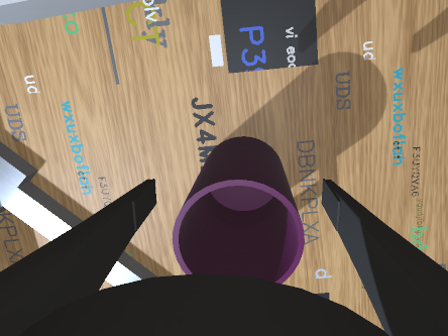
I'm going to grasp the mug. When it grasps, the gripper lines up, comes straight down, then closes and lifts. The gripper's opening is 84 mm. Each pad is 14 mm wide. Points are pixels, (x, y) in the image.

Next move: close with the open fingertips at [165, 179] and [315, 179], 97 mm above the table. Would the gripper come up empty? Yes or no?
Yes
